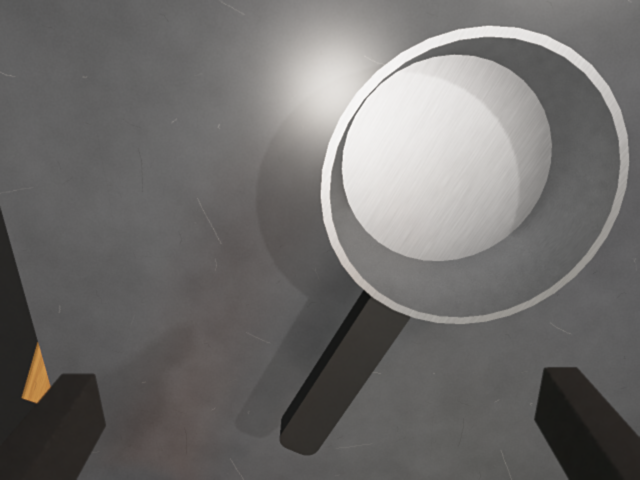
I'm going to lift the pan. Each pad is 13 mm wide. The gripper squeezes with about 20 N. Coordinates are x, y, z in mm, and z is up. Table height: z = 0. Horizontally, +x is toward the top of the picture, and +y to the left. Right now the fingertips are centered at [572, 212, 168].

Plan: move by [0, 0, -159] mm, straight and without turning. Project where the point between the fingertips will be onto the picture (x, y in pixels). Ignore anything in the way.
[317, 185]

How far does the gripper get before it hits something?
All the way
